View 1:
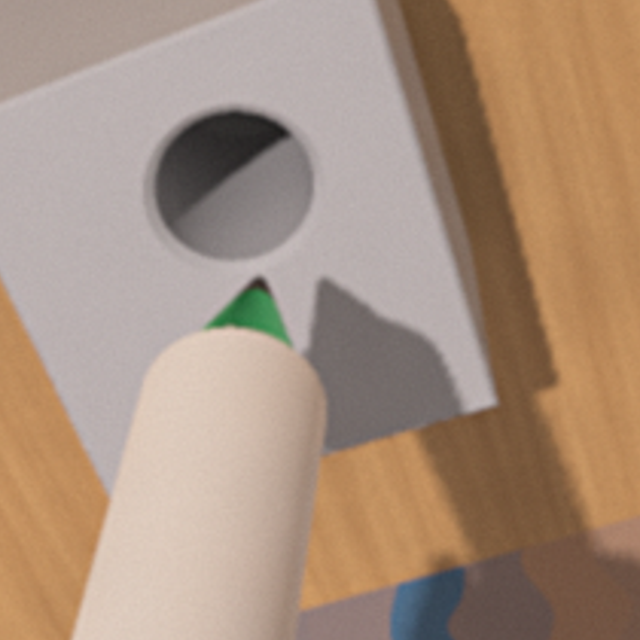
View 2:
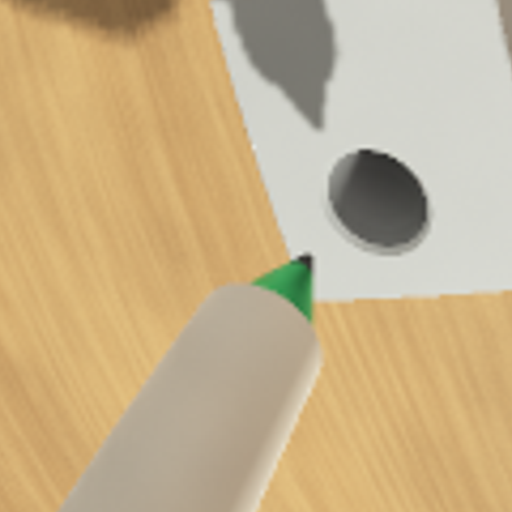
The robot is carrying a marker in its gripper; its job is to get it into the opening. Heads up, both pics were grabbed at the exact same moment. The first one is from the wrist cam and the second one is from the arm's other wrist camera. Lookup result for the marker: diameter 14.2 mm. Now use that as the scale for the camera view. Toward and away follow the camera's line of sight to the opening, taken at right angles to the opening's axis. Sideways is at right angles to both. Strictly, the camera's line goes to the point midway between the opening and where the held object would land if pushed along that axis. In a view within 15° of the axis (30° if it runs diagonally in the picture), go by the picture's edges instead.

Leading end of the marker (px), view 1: [259, 283]
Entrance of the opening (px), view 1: [233, 192]
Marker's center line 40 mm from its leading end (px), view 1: [194, 594]
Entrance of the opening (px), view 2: [374, 202]
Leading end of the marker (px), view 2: [308, 258]
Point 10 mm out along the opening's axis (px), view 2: [347, 238]
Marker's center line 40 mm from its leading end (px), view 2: [183, 472]
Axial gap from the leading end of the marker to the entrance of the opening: 16.8 mm
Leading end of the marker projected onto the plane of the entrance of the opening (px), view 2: [357, 197]
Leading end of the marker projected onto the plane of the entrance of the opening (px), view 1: [260, 193]
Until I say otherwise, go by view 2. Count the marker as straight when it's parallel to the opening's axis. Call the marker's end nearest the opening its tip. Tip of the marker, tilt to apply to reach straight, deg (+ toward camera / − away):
5°
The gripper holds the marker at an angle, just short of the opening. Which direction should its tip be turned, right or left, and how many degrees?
Right, 4 degrees
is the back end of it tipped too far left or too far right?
right
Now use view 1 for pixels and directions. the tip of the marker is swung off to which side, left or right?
right
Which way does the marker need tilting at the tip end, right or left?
Left
